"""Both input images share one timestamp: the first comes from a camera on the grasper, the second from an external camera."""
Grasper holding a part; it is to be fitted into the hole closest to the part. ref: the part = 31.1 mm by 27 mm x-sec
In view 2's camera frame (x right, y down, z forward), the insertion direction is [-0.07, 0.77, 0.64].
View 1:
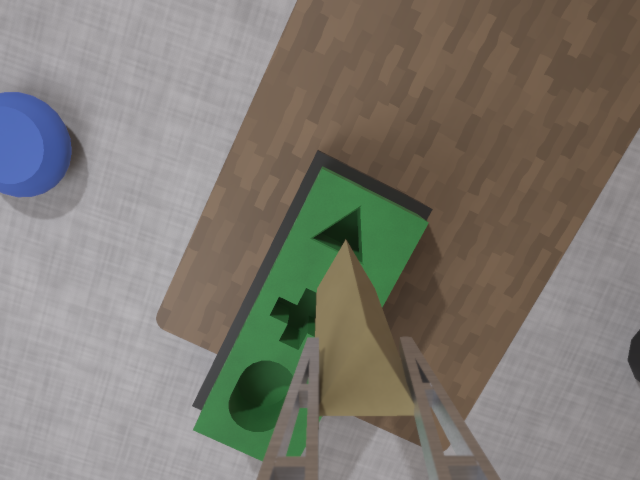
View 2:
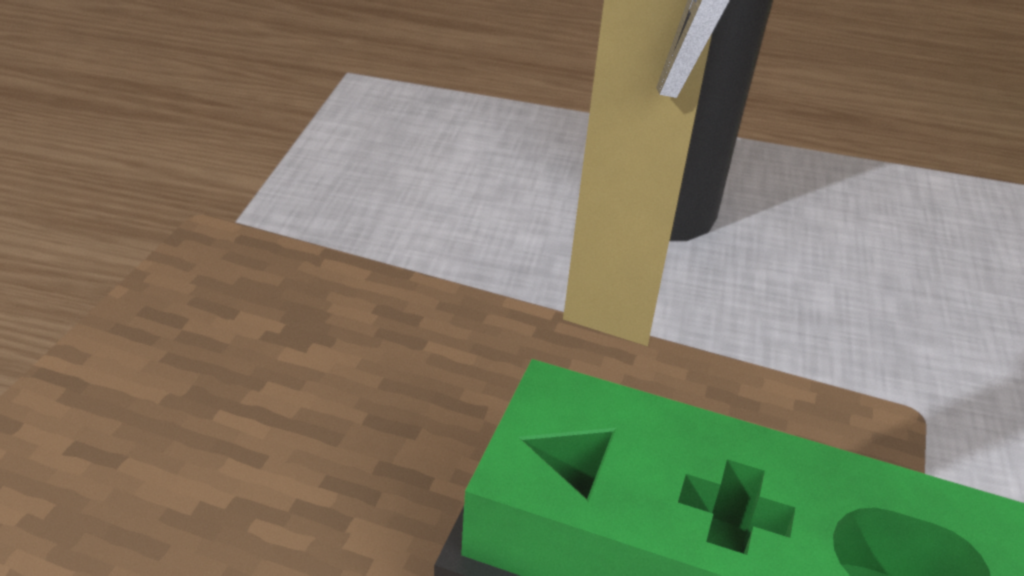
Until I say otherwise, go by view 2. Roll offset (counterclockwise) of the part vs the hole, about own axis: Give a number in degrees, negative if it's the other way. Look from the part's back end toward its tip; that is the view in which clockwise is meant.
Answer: 27
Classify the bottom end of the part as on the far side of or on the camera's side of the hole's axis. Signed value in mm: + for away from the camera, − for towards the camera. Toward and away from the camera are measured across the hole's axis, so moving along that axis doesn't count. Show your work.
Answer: Tip at (612, 317), hole at (574, 454)
Gap along the axis ≈ 75.8 mm
Pushed straight in, it lands at (588, 459)
Its miss has a component of 2.4 px towards the camera
Scale that way ≈ 1.88 px/mm
Offset = 2.4 / 1.88 = 1.3 mm
So: -1.3
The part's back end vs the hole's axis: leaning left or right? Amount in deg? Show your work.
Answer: Tip at (612, 317)
50 mm back along its center line: (632, 200)
If it were straight, that would be at (632, 200)
The difference has a component of 0.0 px left
At about 3.12 px/mm, that's 0.0 / 3.12 = 0.0 mm
Its back end leans asin(0.0 / 50) = 0° that way
So: 0 degrees
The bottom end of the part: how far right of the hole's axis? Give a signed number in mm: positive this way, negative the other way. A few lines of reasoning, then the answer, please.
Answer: Tip at (612, 317), hole at (574, 454)
Gap along the axis ≈ 75.8 mm
Pushed straight in, it lands at (588, 459)
Its miss has a component of 14.8 px right
Scale that way ≈ 2.5 px/mm
Offset = 14.8 / 2.5 = 5.9 mm
So: 5.9
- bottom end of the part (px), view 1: (345, 272)
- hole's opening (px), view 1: (345, 236)
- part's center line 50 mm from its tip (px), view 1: (351, 301)
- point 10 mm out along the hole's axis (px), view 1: (345, 239)
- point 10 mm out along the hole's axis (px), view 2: (577, 437)
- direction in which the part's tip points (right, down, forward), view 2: [-0.07, 0.77, 0.64]
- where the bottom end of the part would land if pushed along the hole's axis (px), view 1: (340, 244)
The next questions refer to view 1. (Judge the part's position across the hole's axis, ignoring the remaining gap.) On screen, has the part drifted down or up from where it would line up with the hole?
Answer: Down
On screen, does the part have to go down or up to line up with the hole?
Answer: Up
